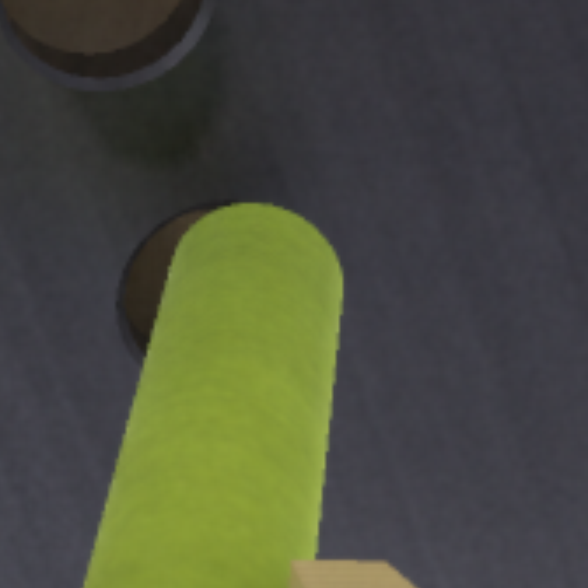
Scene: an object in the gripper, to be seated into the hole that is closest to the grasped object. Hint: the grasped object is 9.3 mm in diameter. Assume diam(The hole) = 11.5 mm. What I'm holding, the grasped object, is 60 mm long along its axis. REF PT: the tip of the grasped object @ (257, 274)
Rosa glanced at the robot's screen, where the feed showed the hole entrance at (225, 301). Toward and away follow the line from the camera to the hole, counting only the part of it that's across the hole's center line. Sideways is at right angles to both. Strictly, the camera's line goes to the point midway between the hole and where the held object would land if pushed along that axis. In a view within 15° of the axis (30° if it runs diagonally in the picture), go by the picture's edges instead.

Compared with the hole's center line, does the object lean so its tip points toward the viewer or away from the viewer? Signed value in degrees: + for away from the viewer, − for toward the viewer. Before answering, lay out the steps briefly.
Tip at (257, 274)
30 mm back along its center line: (208, 535)
If it were straight, that would be at (397, 553)
The difference has a component of 77.4 px toward the viewer
At about 20.18 px/mm, that's 77.4 / 20.18 = 3.8 mm
Its back end leans asin(3.8 / 30) = 7° that way, so its tip points away from the viewer
So: 7

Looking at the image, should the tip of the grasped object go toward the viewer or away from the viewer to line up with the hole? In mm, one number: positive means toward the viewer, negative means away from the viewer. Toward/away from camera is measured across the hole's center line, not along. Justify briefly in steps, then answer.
Tip at (257, 274), hole at (225, 301)
Gap along the axis ≈ 5.5 mm
Pushed straight in, it lands at (237, 235)
Its miss has a component of 55.9 px toward the viewer
Scale that way ≈ 15.88 px/mm
Offset = 55.9 / 15.88 = 3.5 mm
So: -3.5

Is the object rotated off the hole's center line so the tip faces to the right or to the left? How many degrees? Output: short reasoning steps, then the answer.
Tip at (257, 274)
30 mm back along its center line: (208, 535)
If it were straight, that would be at (397, 553)
The difference has a component of 163.1 px to the left
At about 22.8 px/mm, that's 163.1 / 22.8 = 7.2 mm
Its back end leans asin(7.2 / 30) = 14° that way, so its tip points to the right
So: 14° right
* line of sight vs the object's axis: 23°
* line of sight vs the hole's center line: 27°
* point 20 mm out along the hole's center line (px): (302, 468)
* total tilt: 16°
